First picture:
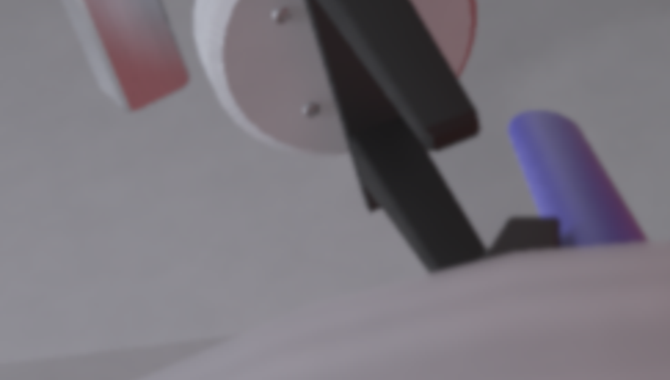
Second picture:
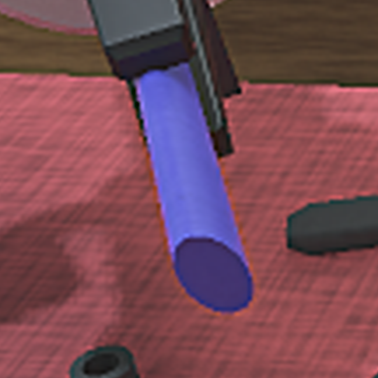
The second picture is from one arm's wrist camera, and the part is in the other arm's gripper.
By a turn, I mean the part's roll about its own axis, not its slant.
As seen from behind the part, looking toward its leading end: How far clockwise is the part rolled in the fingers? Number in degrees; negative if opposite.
17
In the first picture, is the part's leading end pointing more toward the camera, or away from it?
away
